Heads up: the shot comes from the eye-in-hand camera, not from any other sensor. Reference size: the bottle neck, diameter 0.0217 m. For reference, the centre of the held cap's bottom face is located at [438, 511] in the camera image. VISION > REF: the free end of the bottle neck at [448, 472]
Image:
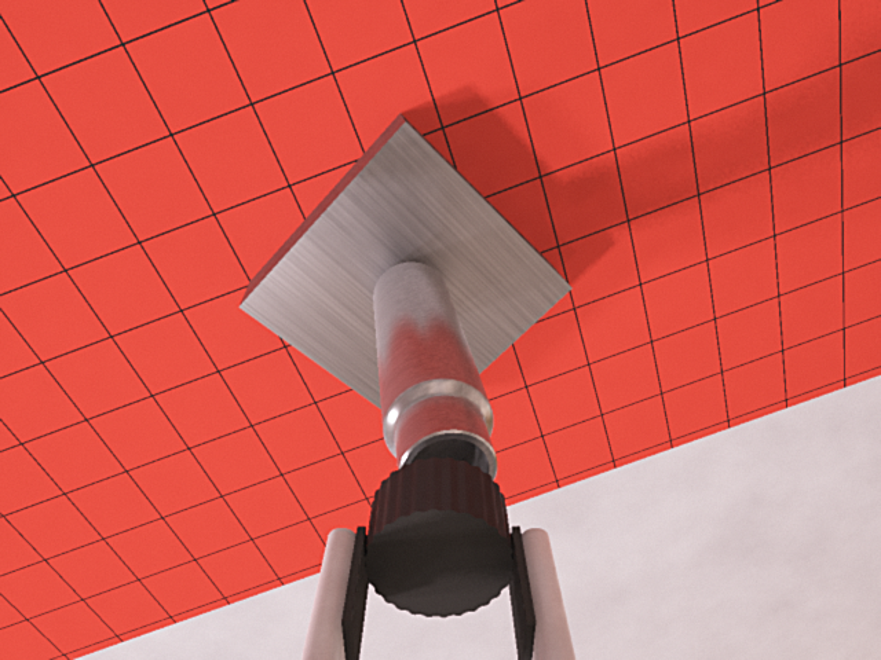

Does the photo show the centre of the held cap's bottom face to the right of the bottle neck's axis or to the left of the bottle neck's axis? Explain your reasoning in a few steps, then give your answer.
Leading end at [438, 511], bottle neck at [448, 472]
Gap along the axis ≈ 11.3 mm
Pushed straight on, it lands at [432, 473]
Its miss has a component of 16.5 px to the left
Scale that way ≈ 4.66 px/mm
Offset = 16.5 / 4.66 = 3.5 mm
Final answer: left
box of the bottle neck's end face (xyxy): [400, 432, 495, 509]
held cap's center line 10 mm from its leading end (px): [439, 550]
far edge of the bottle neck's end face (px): [455, 508]
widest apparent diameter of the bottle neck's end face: 96 px
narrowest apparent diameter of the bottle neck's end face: 75 px
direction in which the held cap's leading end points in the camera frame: [0.00, -0.44, 0.90]
